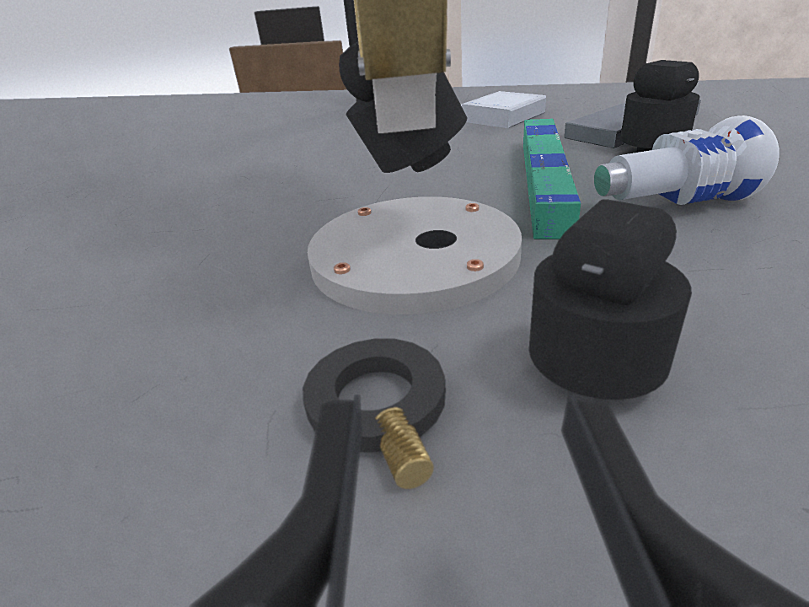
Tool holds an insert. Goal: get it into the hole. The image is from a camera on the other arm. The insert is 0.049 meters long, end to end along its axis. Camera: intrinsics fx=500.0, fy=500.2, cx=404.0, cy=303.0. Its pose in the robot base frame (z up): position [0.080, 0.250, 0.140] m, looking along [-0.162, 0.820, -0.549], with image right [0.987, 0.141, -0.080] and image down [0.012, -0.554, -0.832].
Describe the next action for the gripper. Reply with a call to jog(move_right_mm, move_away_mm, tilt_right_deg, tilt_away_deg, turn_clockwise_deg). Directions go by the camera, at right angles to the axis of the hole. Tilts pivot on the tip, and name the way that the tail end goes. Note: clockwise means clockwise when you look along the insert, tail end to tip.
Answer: jog(-0.2, -5.0, 27, 0, 0)
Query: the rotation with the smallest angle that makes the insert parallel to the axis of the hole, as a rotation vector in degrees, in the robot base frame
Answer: [-3, 26, 0]
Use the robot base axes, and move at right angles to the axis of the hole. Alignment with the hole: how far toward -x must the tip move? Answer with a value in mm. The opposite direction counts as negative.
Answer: -0.4
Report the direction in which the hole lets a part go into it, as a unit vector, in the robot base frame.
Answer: [0.00, 0.00, -1.00]
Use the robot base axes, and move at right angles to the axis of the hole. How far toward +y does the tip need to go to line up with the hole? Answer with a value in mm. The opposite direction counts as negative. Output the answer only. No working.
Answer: -5.0
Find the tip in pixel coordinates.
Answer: [432, 159]
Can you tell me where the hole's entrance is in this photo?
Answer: [436, 239]
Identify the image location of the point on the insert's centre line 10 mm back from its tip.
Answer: [419, 137]
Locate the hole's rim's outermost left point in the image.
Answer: [415, 240]
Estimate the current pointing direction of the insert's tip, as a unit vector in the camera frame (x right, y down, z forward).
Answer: [0.52, 0.72, 0.46]
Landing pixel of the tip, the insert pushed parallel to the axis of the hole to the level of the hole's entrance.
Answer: [436, 233]
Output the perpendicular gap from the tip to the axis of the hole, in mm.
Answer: 5.0
